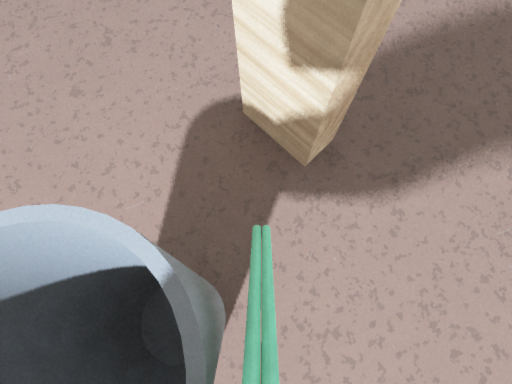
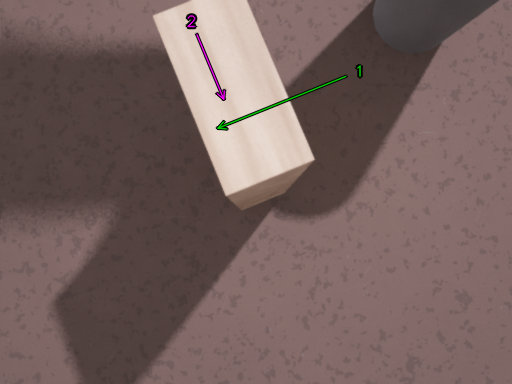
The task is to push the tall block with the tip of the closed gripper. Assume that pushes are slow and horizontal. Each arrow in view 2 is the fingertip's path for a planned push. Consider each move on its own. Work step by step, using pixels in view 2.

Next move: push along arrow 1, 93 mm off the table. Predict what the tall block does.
Center of mass: (240, 134)
Path: (346, 76) to (217, 128)
The push is 93 mm up, and the edge of the base is 14 mm past the center of mass.
Tipping takes table friction over about 0.2, and most tables have more.
Answer: It starts to tip over.

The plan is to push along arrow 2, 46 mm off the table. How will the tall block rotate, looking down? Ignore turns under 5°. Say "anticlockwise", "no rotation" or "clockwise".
Center of mass: (240, 134)
Path: (196, 34) to (223, 99)
The line of the push goes through the center of mass.
That leaves almost no lever to turn it.
Answer: no rotation
